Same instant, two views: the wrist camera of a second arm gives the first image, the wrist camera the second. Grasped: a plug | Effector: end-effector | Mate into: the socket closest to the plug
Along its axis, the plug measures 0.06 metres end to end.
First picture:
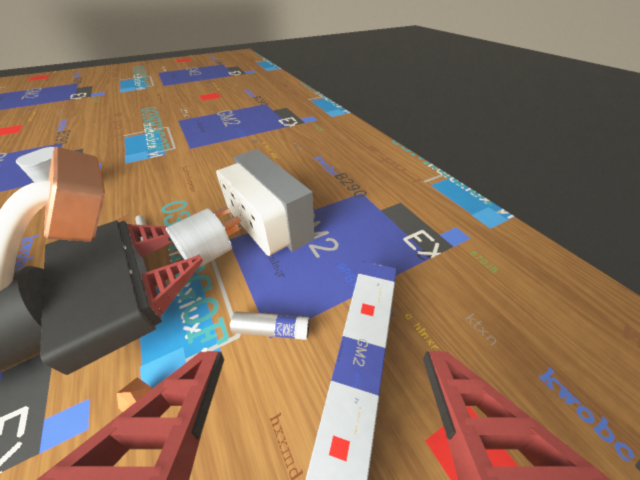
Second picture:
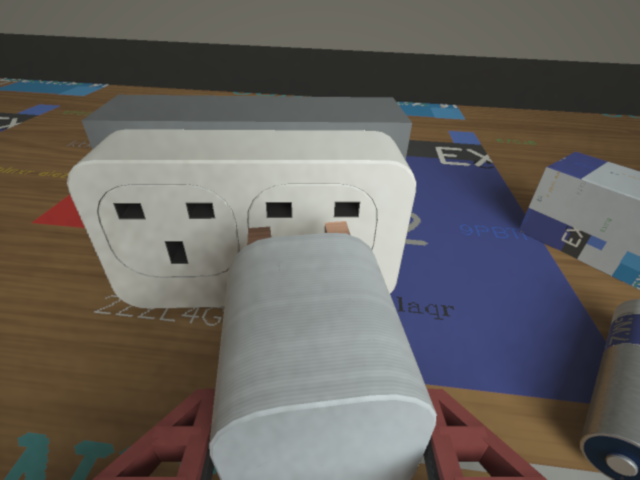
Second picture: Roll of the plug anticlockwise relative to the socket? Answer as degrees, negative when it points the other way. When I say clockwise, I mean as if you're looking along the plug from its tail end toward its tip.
1

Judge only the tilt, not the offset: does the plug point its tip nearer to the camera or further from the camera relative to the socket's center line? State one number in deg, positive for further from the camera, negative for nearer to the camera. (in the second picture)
-1

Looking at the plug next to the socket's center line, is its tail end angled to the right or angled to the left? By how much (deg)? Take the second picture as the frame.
Right, 4 degrees

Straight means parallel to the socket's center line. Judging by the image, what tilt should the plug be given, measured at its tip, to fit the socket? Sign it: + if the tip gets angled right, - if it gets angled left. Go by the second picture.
4°

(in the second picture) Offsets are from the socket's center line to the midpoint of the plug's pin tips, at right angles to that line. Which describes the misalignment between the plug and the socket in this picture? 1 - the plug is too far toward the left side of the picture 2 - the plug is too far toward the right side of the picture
1

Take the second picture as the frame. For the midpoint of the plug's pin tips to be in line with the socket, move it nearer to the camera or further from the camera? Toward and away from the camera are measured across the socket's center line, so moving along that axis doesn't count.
Further
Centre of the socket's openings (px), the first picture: (249, 219)
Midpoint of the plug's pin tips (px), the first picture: (236, 220)
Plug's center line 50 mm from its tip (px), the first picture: (189, 244)
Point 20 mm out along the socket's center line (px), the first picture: (232, 227)
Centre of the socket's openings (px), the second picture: (312, 233)
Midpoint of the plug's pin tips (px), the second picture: (299, 254)
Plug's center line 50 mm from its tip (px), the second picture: (319, 413)
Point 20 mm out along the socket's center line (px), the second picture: (315, 273)
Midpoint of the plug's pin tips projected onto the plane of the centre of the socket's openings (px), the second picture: (298, 229)
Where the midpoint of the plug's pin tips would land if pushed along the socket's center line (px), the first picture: (247, 215)

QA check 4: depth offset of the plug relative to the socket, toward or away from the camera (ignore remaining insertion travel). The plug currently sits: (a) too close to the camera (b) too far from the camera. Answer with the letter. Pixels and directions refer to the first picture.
b

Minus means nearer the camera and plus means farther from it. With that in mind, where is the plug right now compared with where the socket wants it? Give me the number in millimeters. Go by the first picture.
+2.5 mm
